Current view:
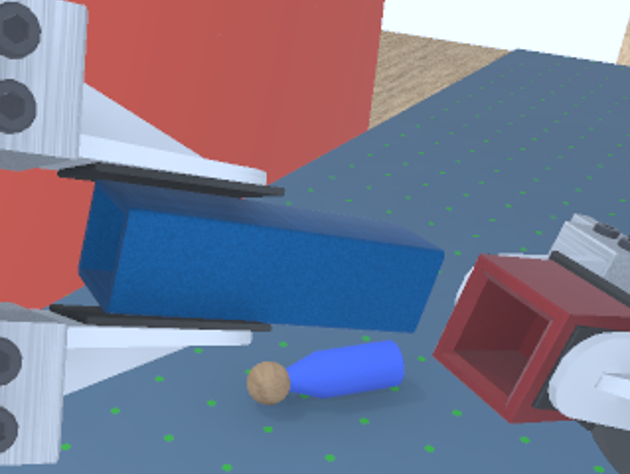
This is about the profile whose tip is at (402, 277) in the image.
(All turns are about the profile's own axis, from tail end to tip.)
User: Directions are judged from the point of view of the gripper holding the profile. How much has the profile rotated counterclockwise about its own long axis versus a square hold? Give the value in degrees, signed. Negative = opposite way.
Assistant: -19
